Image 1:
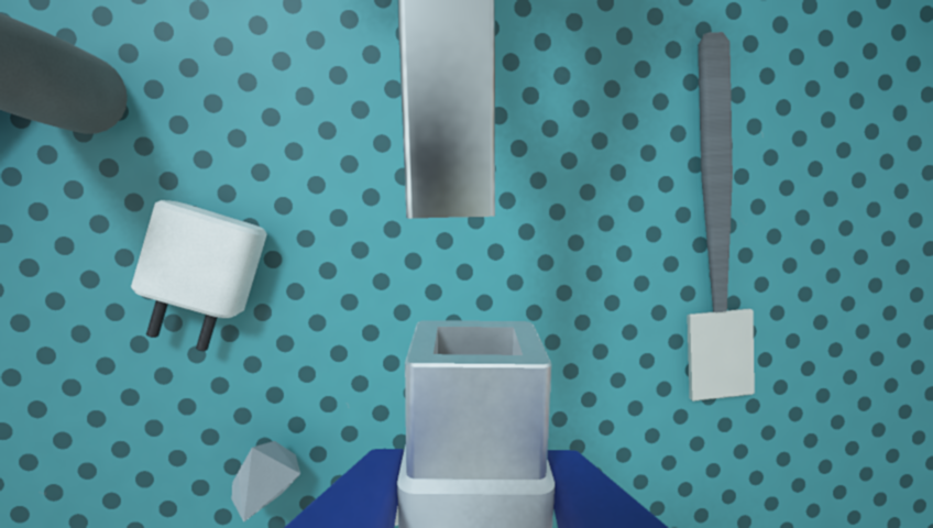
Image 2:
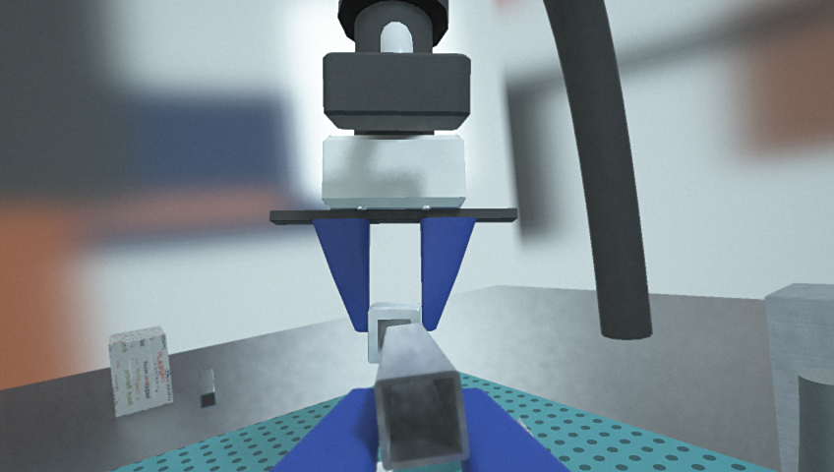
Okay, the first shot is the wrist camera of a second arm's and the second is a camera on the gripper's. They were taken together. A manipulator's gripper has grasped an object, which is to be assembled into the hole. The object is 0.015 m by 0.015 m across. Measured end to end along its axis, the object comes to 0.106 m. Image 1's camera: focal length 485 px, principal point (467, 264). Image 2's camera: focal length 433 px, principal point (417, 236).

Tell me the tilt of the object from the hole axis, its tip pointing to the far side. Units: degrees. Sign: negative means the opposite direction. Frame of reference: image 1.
+1
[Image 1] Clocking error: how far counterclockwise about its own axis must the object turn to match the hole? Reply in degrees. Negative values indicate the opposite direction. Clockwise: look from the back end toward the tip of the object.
-6
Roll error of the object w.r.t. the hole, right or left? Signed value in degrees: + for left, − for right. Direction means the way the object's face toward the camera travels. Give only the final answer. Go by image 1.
-6
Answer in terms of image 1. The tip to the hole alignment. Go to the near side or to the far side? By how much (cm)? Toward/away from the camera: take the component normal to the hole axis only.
Far side, 0.03 cm
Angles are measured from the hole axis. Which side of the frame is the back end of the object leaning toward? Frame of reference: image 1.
Left
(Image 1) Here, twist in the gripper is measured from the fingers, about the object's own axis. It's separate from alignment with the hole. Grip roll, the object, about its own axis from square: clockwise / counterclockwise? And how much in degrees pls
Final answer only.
Counterclockwise, 7 deg
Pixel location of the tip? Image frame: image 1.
(448, 212)
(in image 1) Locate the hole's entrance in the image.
(476, 339)
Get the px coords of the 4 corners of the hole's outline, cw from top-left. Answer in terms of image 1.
(437, 326), (513, 327), (522, 355), (433, 354)
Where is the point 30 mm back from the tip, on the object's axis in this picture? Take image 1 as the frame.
(444, 33)
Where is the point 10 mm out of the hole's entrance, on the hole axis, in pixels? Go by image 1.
(477, 288)
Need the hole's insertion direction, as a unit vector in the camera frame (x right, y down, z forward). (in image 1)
[-0.01, 0.98, 0.18]
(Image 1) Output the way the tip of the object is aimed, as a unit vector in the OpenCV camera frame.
[0.01, 0.98, 0.21]
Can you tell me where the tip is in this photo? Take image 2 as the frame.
(405, 343)
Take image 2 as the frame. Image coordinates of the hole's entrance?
(394, 336)
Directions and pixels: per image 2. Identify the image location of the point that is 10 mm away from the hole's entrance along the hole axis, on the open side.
(393, 339)
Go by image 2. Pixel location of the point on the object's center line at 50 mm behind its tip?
(410, 363)
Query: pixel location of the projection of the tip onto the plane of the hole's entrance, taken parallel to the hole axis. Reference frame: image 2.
(406, 335)
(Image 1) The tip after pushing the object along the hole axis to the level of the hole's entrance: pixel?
(447, 339)
